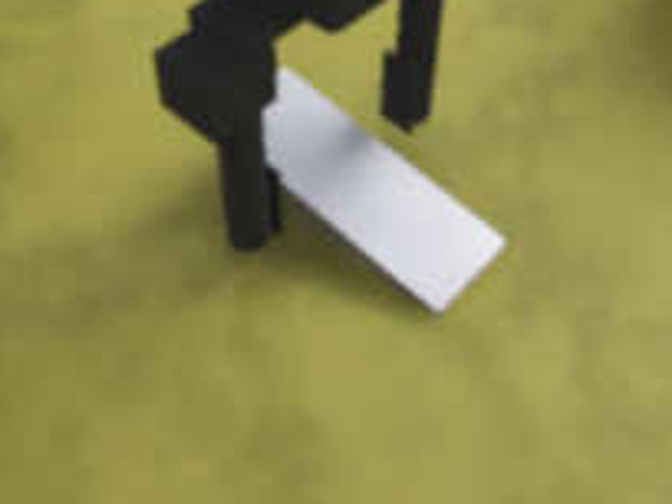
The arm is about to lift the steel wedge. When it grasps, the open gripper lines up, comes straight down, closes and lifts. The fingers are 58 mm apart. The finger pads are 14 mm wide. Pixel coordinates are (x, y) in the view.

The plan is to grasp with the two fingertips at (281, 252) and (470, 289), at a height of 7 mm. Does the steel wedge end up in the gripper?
No.
